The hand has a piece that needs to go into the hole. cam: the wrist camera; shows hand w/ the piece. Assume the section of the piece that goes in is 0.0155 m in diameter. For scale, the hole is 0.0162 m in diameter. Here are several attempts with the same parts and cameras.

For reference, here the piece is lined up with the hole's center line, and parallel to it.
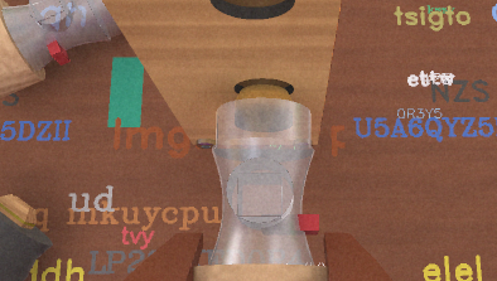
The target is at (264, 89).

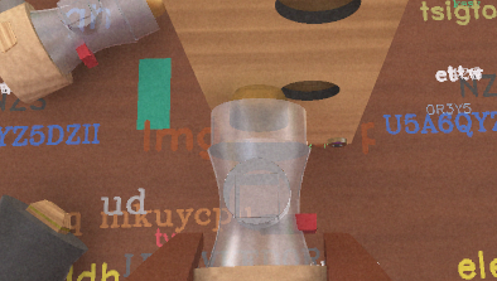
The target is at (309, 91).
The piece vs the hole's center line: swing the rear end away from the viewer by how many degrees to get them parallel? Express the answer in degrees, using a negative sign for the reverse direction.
0
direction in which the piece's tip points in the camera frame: [-0.02, -0.97, 0.24]

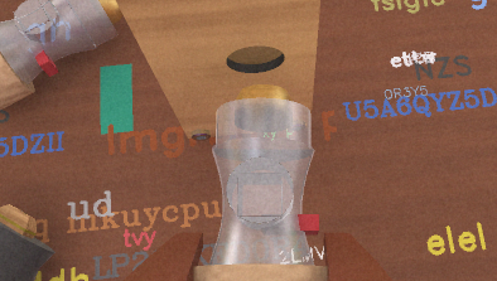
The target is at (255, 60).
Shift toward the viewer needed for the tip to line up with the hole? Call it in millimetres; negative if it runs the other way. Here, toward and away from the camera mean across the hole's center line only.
-1
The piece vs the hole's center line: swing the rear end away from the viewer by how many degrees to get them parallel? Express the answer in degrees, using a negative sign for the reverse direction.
-4
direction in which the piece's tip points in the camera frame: [0.00, -0.97, 0.26]

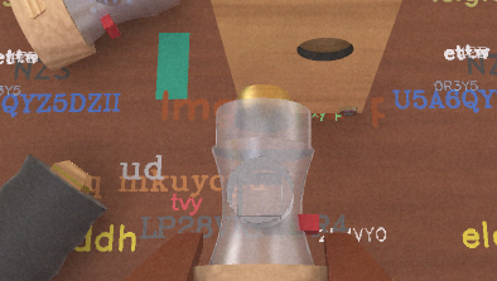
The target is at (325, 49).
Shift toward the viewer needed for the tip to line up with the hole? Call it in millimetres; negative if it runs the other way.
-5
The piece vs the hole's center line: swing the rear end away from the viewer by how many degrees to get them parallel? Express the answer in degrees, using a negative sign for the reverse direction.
0
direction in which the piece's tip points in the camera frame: [0.00, -0.97, 0.26]
